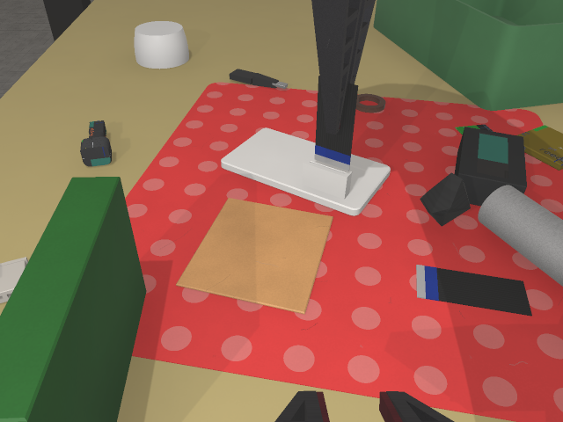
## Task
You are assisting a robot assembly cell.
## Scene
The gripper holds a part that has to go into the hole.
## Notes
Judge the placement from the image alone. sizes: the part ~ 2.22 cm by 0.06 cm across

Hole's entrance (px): (327, 167)
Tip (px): (331, 164)
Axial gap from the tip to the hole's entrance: 0.23 cm
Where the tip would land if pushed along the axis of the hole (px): (331, 168)
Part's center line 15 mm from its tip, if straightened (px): (333, 142)
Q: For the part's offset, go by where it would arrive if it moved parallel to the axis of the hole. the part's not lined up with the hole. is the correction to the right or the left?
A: to the left
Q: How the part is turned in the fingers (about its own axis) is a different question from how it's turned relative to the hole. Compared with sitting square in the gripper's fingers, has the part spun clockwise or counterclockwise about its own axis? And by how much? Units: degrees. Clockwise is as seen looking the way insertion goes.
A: Clockwise, 8.1°
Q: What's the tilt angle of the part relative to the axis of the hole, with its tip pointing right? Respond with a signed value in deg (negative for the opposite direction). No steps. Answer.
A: 1.1
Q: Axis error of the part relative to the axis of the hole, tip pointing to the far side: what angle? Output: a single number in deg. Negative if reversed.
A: 2.5
